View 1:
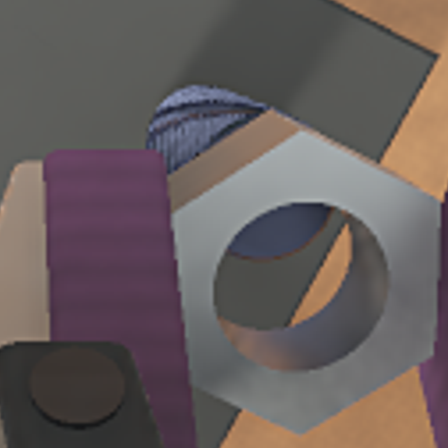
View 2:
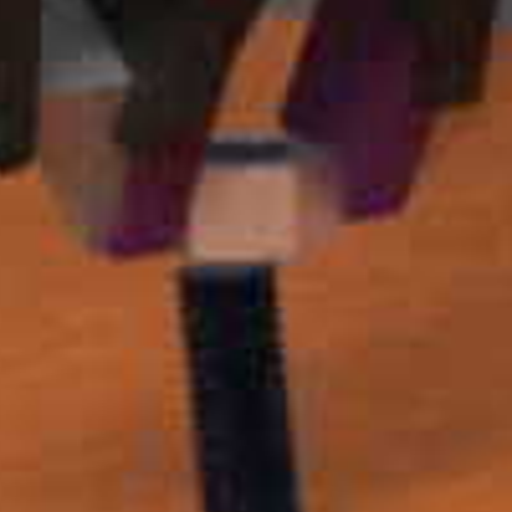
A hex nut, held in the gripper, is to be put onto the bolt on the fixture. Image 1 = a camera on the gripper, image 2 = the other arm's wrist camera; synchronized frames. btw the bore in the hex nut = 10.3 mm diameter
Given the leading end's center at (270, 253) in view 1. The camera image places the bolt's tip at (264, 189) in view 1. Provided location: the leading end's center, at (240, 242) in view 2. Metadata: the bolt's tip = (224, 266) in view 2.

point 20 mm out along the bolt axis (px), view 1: (327, 235)
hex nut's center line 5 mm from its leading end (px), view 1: (287, 273)
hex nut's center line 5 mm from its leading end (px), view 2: (239, 189)
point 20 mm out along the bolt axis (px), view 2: (200, 52)
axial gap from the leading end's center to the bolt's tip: 3 mm
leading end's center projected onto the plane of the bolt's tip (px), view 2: (243, 271)
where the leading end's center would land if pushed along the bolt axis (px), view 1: (263, 246)
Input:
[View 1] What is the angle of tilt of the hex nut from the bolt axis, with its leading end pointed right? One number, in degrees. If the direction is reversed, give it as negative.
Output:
-3
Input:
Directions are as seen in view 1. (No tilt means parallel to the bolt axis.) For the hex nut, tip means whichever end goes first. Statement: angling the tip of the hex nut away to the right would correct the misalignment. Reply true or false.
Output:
true
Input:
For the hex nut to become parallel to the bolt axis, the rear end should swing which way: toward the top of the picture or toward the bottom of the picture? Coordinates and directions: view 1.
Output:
up
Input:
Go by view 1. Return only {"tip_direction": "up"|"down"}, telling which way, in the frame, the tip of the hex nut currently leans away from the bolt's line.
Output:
{"tip_direction": "up"}
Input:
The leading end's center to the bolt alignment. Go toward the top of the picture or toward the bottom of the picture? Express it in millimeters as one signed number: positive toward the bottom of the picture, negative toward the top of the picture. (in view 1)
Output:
-4
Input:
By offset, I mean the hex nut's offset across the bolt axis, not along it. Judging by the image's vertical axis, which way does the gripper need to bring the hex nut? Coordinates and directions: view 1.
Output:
Up
